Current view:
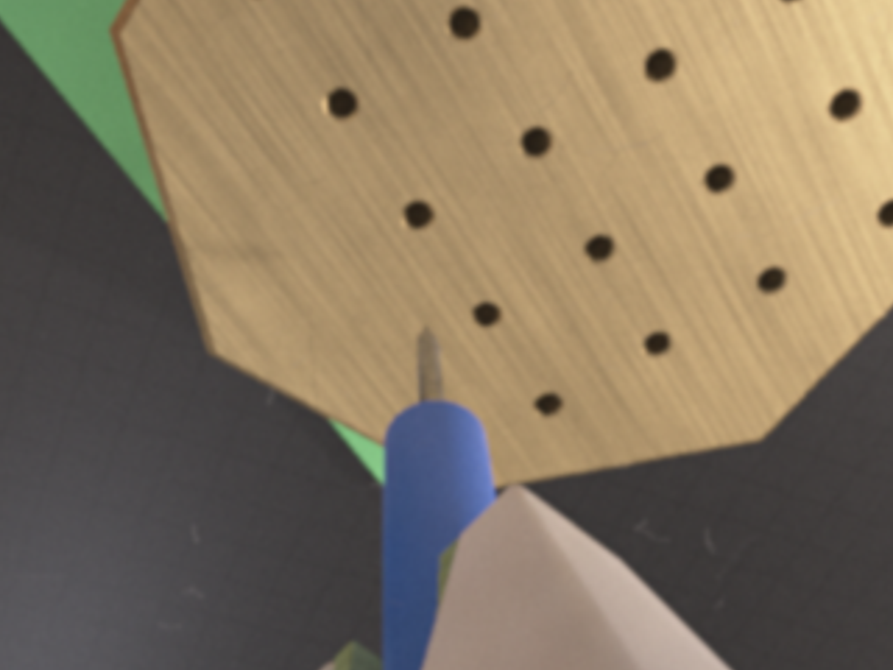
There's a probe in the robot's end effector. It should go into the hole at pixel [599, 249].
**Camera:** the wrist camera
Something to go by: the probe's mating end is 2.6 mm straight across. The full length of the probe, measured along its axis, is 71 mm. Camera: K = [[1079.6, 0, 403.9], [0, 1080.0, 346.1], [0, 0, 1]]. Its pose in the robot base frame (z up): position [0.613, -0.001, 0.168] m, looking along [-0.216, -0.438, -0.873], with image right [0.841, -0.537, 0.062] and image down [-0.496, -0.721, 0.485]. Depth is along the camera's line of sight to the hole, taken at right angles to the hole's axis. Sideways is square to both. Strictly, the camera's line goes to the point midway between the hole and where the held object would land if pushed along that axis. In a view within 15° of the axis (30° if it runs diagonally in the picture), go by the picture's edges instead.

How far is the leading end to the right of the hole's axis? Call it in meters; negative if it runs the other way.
-0.0234

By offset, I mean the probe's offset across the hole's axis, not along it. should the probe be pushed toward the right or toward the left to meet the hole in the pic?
toward the right

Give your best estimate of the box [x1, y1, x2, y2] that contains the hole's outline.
[585, 236, 614, 262]

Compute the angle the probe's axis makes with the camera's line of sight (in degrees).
27

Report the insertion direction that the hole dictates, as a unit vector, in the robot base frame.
[0.00, 0.00, -1.00]

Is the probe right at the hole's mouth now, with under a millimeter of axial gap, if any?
no

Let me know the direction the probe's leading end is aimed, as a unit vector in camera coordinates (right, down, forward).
[-0.02, -0.47, 0.88]

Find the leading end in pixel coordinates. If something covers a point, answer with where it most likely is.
[425, 327]

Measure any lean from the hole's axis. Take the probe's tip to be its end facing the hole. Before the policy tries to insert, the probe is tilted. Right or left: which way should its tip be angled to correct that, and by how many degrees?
Left, 2 degrees

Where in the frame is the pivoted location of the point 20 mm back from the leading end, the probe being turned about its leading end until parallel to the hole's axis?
[441, 419]

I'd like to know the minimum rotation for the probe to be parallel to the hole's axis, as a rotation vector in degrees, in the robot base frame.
[2, 2, 0]

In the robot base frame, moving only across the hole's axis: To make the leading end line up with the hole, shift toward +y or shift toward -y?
-y

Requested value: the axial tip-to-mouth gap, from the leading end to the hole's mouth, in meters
0.0167

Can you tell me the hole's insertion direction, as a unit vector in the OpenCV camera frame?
[-0.06, -0.48, 0.87]

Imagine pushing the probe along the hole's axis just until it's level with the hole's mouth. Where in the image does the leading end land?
[415, 267]

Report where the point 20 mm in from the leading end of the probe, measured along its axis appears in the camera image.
[432, 417]

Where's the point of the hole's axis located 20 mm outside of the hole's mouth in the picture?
[638, 319]
